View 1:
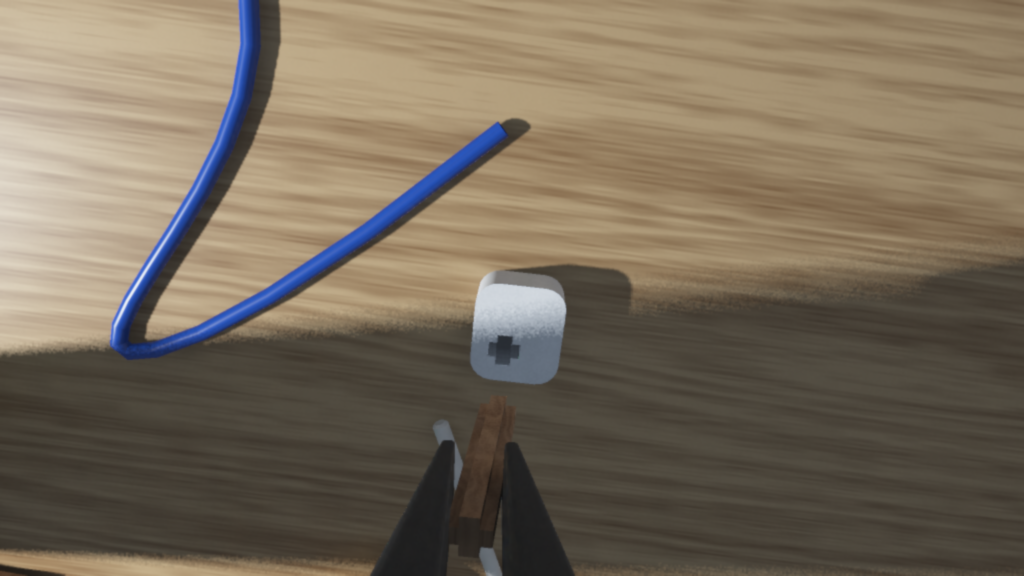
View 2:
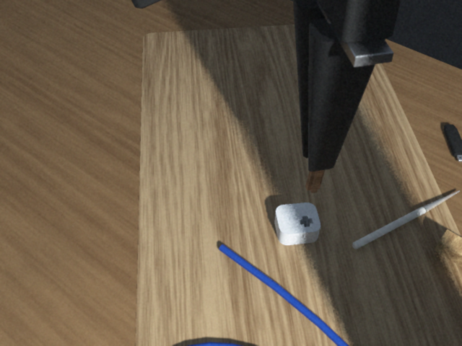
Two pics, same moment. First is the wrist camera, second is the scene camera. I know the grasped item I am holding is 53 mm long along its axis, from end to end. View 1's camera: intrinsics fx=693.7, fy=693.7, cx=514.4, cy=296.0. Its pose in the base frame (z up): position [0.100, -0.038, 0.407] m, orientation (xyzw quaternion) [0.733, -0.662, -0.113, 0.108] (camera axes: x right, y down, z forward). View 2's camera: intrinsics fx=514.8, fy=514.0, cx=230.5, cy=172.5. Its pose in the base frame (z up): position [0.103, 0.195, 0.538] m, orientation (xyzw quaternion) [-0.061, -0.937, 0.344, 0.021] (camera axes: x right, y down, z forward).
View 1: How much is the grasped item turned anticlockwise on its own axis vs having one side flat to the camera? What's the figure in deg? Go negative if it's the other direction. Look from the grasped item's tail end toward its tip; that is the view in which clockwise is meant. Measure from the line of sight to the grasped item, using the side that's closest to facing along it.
9

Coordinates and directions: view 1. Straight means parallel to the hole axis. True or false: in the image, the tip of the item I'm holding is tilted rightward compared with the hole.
True

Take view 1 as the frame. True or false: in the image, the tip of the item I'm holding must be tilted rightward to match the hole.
False

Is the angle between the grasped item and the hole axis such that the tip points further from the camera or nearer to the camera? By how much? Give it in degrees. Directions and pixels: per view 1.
nearer, 2°

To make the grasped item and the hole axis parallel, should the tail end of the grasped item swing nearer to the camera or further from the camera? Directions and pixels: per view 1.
nearer

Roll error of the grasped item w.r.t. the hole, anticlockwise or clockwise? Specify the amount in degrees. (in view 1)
anticlockwise, 3°

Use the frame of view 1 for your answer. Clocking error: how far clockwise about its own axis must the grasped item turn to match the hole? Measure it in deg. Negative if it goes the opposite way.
3

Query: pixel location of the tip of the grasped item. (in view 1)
(498, 411)

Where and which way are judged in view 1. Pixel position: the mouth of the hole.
(503, 350)

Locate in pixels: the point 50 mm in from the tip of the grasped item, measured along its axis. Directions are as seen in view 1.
(471, 528)

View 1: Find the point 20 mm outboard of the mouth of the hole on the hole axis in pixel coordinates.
(501, 375)

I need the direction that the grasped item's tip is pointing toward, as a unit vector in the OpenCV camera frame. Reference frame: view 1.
[0.09, -0.33, 0.94]

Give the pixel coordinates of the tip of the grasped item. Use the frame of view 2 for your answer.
(312, 187)

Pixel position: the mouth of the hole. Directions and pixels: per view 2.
(306, 221)

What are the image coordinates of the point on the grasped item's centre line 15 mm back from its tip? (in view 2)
(315, 175)

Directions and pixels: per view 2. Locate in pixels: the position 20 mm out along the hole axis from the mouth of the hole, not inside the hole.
(309, 206)

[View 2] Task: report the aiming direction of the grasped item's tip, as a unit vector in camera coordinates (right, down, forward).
[-0.03, 0.60, 0.80]

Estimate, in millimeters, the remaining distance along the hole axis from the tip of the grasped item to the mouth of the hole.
44.2 mm

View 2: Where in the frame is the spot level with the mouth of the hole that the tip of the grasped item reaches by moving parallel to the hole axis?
(306, 221)

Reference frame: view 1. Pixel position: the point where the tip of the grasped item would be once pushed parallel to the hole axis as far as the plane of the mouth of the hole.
(504, 350)
